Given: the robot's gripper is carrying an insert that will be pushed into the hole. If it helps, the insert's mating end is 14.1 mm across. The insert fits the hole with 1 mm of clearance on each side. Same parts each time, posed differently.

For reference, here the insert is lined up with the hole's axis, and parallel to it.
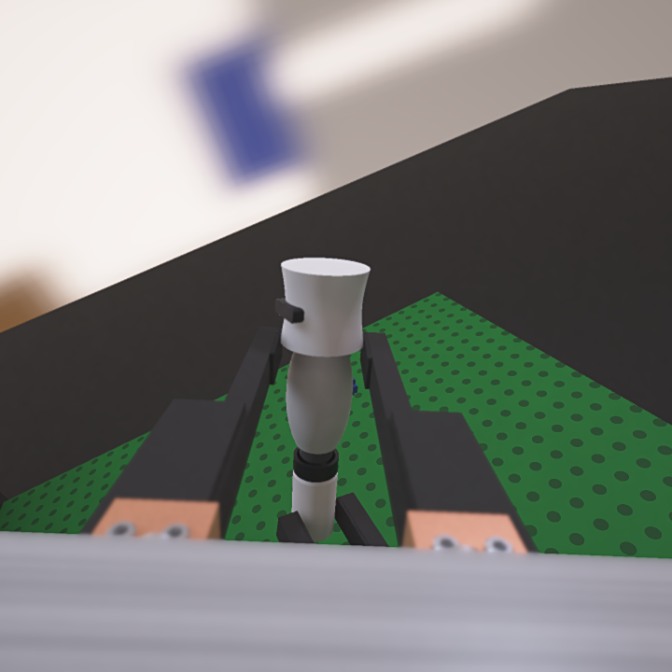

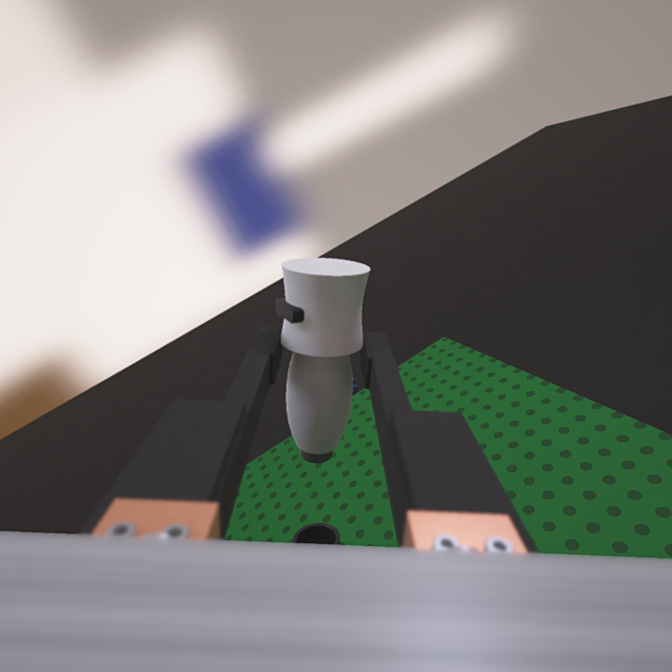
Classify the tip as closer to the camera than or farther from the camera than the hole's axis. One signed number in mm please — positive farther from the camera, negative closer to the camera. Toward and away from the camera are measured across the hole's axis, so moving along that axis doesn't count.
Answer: 14.0
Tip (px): (316, 453)

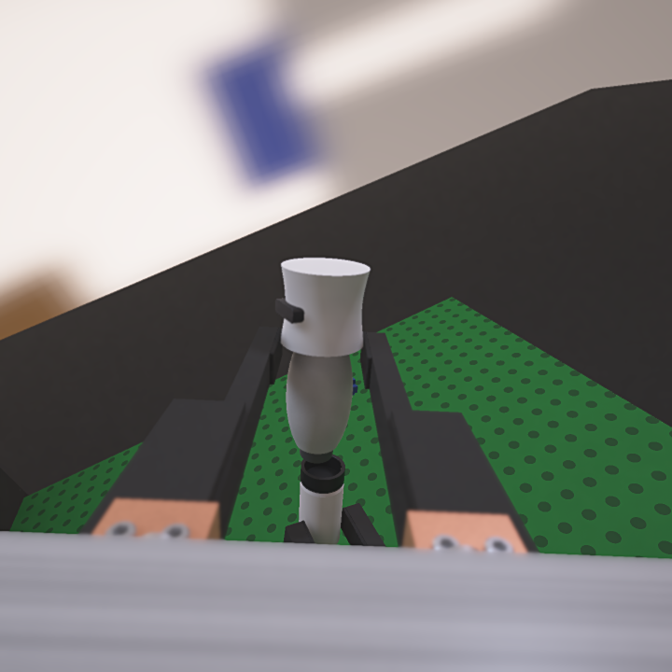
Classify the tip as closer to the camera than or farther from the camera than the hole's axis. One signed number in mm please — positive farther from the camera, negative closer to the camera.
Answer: -2.0
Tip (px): (316, 453)
